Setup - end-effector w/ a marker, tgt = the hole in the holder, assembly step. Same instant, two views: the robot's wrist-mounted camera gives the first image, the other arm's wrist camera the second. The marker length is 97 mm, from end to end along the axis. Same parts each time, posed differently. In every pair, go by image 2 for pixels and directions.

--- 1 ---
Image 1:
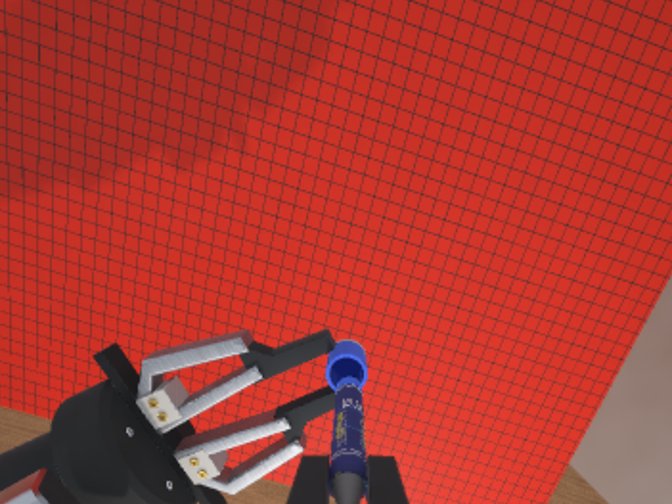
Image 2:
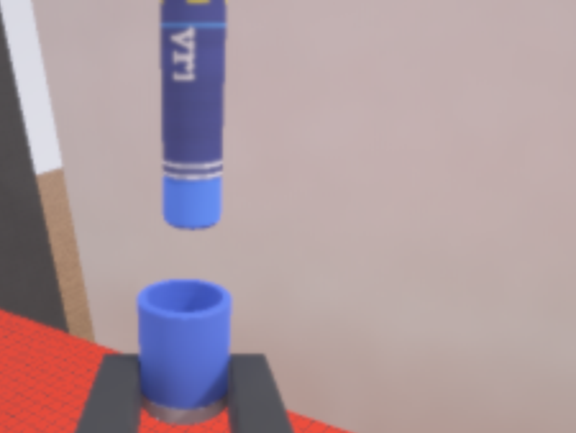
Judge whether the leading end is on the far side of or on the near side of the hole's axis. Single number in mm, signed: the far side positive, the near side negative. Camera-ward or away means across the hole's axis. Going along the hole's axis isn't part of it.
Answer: 0.7
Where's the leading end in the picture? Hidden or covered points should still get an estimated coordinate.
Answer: (191, 222)
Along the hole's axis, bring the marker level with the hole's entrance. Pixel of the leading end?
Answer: (191, 294)

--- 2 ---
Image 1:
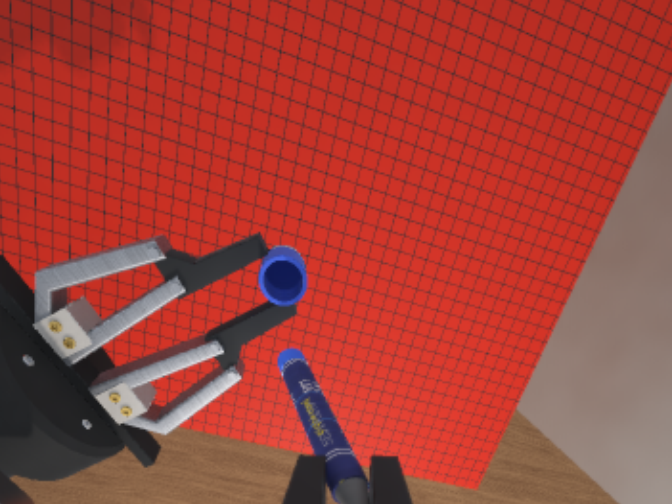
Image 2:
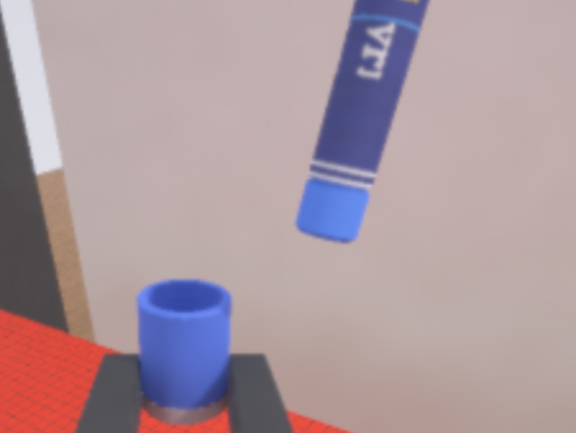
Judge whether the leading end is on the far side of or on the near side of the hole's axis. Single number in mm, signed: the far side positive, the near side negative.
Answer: -7.2
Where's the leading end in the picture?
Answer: (324, 236)
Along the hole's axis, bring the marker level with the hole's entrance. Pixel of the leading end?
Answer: (314, 317)

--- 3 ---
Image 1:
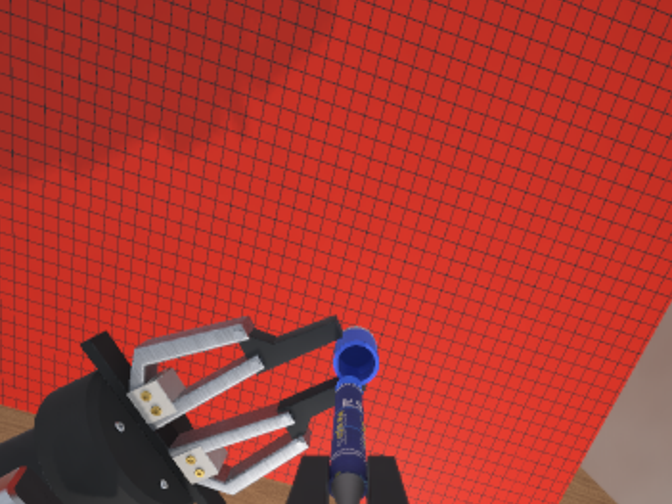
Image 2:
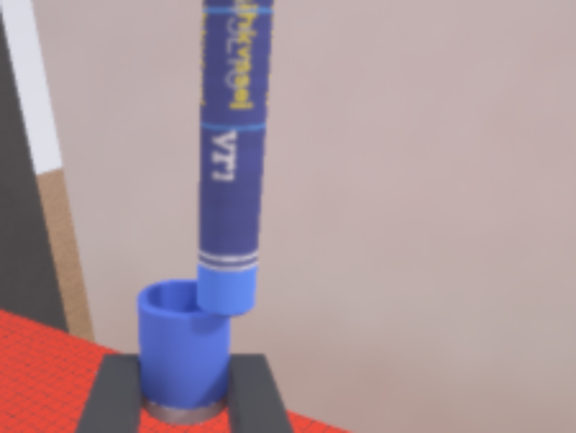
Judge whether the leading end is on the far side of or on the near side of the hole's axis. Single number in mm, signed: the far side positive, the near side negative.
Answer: -6.7
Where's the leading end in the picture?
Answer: (225, 306)
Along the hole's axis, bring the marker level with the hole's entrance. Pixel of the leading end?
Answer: (225, 310)

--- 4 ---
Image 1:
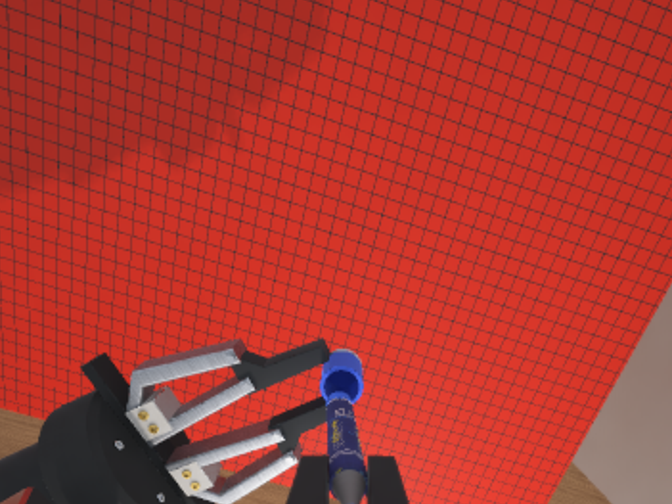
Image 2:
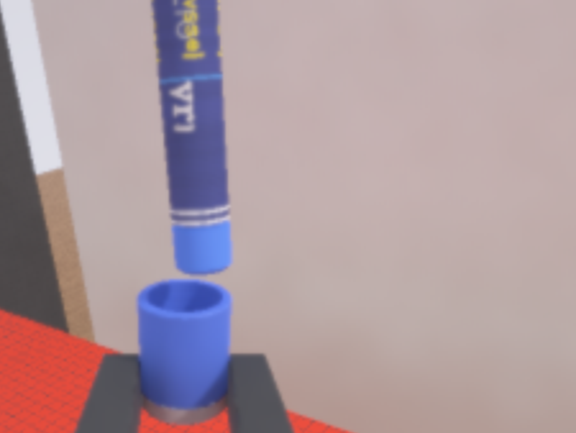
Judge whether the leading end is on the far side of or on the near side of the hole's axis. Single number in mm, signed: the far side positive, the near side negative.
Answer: -2.8
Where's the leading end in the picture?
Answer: (203, 268)
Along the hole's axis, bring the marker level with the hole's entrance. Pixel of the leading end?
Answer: (203, 301)

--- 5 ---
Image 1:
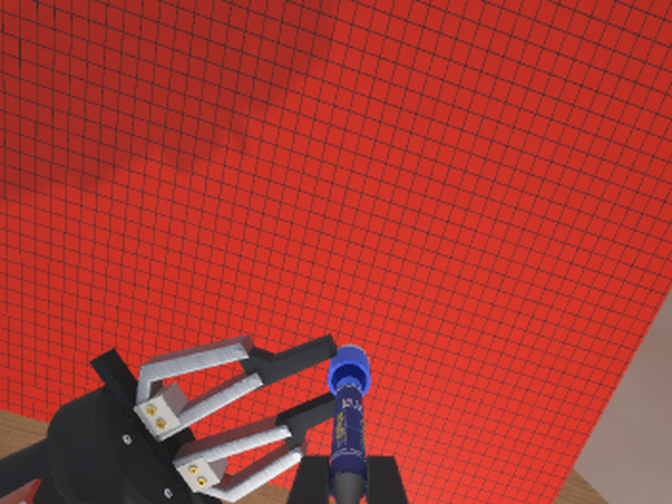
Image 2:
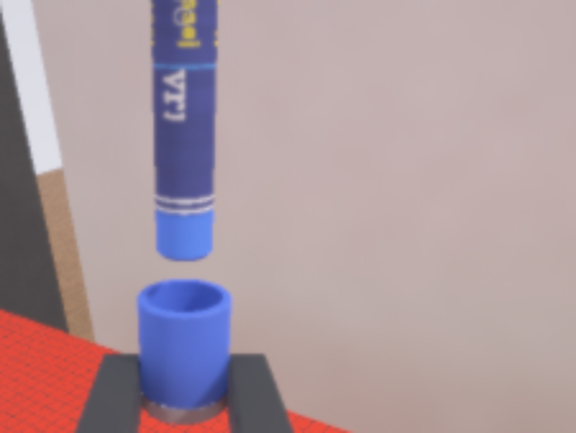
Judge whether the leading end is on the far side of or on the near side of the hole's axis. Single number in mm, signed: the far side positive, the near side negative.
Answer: 0.0
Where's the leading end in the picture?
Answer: (184, 253)
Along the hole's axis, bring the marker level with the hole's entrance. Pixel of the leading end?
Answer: (184, 296)

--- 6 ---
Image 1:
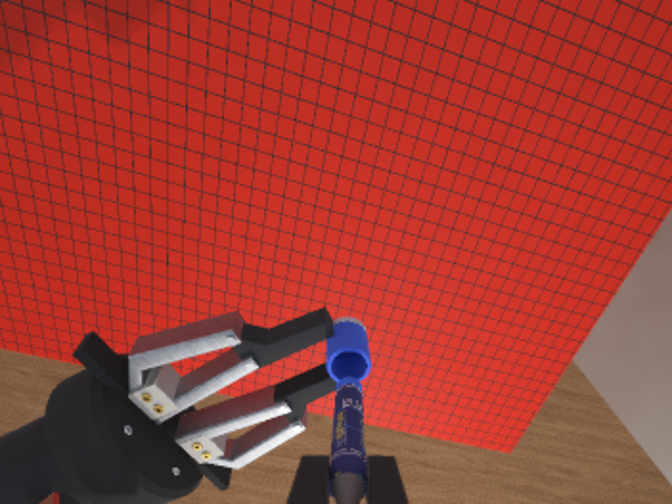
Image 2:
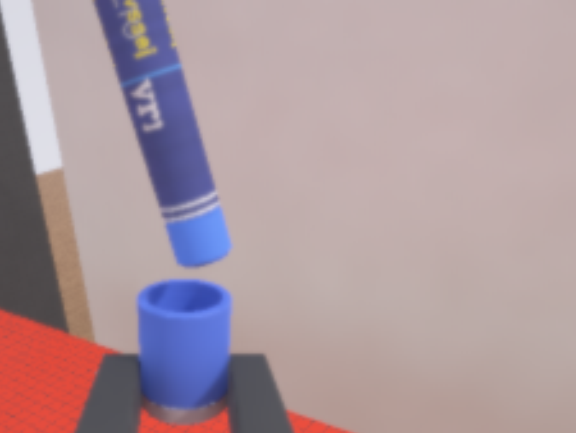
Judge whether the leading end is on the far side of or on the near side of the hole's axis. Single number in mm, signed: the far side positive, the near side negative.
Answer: -2.4
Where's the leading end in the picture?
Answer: (205, 258)
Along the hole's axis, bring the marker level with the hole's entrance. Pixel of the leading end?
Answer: (204, 300)
